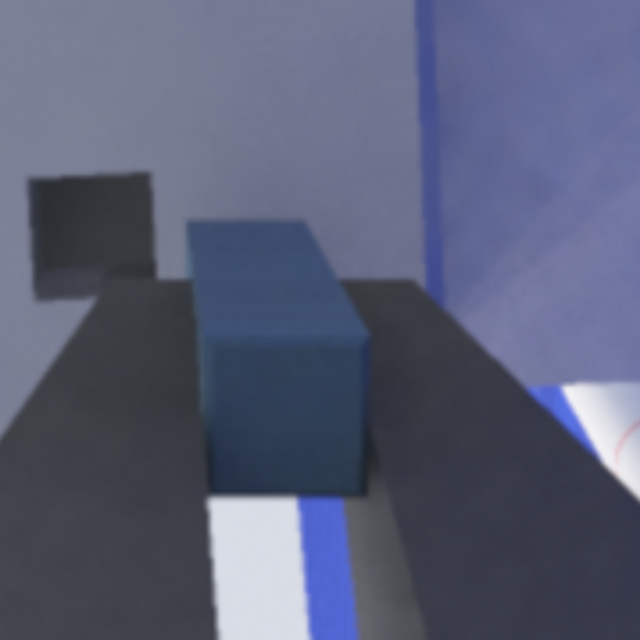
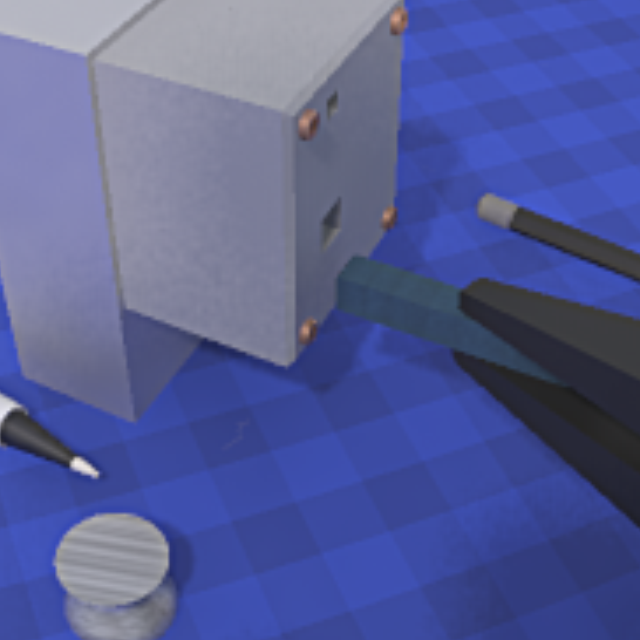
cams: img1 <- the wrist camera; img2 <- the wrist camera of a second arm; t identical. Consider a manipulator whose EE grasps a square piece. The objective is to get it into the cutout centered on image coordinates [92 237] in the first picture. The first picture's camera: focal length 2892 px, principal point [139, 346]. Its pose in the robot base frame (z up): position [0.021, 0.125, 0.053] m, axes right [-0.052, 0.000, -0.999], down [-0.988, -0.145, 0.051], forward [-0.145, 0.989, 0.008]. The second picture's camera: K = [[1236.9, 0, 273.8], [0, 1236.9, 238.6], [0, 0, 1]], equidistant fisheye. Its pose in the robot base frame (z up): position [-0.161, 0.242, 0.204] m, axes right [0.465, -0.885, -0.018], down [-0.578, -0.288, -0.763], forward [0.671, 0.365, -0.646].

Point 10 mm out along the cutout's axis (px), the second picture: [380, 241]
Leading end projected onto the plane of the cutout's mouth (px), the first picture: [242, 271]
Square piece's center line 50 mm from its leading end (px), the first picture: [282, 404]
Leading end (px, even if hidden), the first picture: [245, 279]
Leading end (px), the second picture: [343, 281]
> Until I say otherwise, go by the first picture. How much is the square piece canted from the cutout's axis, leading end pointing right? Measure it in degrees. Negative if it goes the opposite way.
0
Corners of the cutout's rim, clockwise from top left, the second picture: [341, 195], [340, 230], [321, 255], [321, 221]
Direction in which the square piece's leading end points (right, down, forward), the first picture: [0.00, -0.15, 0.99]
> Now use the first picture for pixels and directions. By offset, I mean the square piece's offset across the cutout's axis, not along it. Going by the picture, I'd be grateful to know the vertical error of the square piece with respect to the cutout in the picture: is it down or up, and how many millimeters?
Down, 2.3 mm
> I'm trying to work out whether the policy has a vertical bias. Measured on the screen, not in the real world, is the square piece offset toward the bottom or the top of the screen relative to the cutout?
Bottom
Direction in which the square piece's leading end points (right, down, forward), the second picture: [-0.89, -0.29, 0.37]
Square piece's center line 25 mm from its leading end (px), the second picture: [467, 321]
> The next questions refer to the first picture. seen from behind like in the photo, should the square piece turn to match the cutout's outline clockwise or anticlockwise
anticlockwise
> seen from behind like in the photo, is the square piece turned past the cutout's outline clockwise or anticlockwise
clockwise
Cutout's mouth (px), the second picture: [331, 225]
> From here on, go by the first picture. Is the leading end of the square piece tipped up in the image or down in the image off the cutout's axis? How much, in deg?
0°
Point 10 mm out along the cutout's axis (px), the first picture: [90, 253]
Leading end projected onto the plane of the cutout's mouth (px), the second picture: [324, 274]
